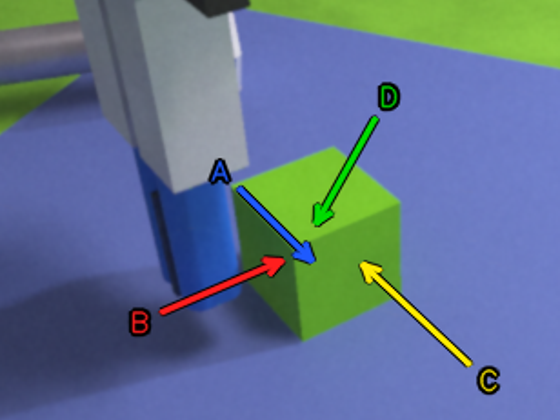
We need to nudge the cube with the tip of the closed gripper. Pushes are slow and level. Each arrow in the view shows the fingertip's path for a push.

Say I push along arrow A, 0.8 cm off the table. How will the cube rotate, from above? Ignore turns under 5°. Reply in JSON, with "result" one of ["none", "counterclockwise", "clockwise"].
{"result": "none"}
